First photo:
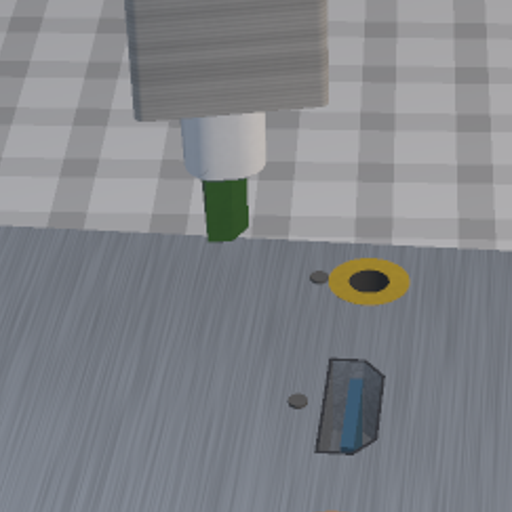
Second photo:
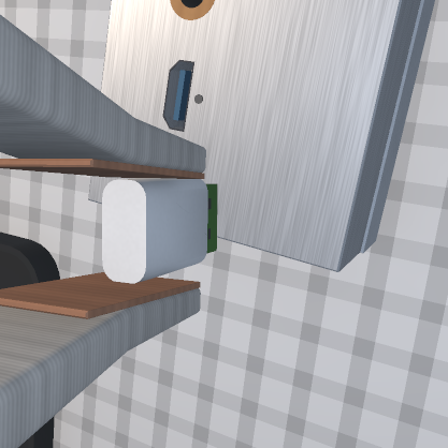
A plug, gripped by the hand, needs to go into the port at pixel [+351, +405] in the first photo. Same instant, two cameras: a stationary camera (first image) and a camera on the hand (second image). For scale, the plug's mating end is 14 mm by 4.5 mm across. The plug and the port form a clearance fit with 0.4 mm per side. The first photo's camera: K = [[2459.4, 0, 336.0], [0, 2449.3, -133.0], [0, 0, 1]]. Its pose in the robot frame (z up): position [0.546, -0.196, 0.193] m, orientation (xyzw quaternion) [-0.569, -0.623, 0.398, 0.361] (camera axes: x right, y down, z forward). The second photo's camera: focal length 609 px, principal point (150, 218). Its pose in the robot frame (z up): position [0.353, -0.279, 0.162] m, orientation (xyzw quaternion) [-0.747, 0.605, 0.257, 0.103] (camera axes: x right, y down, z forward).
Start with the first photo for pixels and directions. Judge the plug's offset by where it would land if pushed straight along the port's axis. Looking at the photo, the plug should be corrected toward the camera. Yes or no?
Yes
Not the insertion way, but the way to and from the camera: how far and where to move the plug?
24.9 mm closer to the camera
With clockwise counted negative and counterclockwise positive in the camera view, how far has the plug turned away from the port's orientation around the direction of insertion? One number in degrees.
+11°
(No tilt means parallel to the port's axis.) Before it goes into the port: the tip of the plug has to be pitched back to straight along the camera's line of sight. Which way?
Toward the lens
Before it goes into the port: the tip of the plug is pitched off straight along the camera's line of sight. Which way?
Away from the lens
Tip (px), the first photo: (224, 202)
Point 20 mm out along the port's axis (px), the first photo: (351, 239)
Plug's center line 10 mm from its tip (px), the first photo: (221, 127)
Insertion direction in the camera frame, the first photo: [0.00, 0.91, 0.42]
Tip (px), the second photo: (207, 216)
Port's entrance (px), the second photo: (177, 95)
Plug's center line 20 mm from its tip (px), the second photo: (162, 224)
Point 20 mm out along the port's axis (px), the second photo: (129, 93)
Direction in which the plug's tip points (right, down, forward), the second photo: [0.50, -0.08, 0.86]
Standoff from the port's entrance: 8.5 mm
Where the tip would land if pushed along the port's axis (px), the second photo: (224, 211)
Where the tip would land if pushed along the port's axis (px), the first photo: (226, 267)
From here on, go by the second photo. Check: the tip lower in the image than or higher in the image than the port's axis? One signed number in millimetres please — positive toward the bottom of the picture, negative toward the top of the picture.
27.1
